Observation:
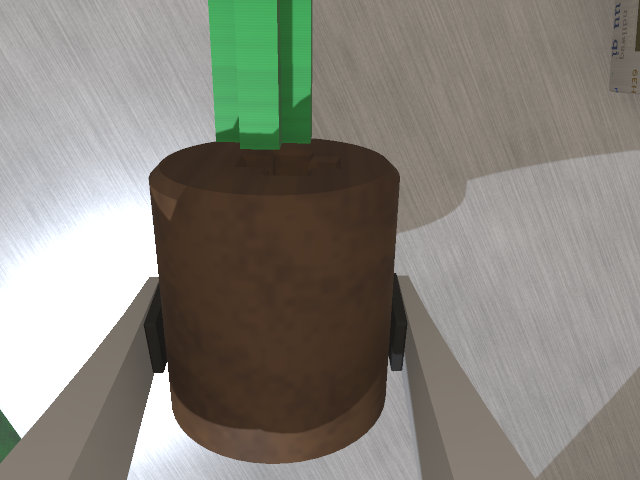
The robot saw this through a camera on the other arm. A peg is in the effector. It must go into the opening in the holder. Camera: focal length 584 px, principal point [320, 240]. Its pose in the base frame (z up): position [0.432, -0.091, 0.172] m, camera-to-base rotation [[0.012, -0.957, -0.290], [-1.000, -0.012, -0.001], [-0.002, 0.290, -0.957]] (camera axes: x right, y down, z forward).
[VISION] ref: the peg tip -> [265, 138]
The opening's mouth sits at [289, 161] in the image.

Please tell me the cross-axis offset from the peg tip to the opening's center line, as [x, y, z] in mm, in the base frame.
[-0.1, -4.6, 1.0]
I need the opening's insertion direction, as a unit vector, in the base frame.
[-1.00, 0.00, -0.09]
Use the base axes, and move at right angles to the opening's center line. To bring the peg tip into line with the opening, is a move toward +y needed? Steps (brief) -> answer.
Move to the right ≈ 4.5 mm, along [0.01, -1.00, -0.07]
Move further from the camera ≈ -1.3 mm, along [0.09, 0.07, -0.99]
y: 4.5 × -1.0 + -1.3 × 0.07 = -4.6 mm
Final answer: No
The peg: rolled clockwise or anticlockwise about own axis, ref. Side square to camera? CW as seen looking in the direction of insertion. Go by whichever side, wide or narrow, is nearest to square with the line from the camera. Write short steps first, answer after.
Across its leading end, its midline runs from [219, 137] to [311, 139]
Square to the camera, that would run from [218, 139] to [311, 138]
So it's rolled about 7° clockwise
Final answer: Clockwise
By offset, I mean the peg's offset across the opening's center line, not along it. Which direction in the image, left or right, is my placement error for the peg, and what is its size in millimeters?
Left, 4.5 mm
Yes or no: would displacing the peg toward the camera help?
Yes
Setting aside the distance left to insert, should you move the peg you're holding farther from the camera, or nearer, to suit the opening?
Nearer
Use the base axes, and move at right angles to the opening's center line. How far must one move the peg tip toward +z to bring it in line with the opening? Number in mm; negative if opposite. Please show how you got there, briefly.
Move to the right ≈ 4.5 mm, along [0.01, -1.00, -0.07]
Move further from the camera ≈ -1.3 mm, along [0.09, 0.07, -0.99]
z: 4.5 × -0.07 + -1.3 × -0.99 = 1.0 mm
Final answer: +1.0
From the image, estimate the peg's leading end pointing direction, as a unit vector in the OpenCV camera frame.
[-0.01, 0.93, 0.38]
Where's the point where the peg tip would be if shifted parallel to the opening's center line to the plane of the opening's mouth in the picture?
[265, 160]
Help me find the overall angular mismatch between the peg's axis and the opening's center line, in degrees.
0
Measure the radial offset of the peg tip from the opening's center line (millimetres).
4.7
